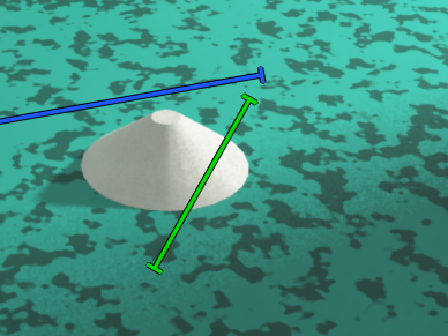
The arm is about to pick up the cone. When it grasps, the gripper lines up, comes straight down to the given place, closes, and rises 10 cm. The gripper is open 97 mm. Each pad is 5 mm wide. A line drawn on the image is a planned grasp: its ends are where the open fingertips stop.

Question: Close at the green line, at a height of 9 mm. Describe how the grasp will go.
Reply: The fingers miss it, and close on air.
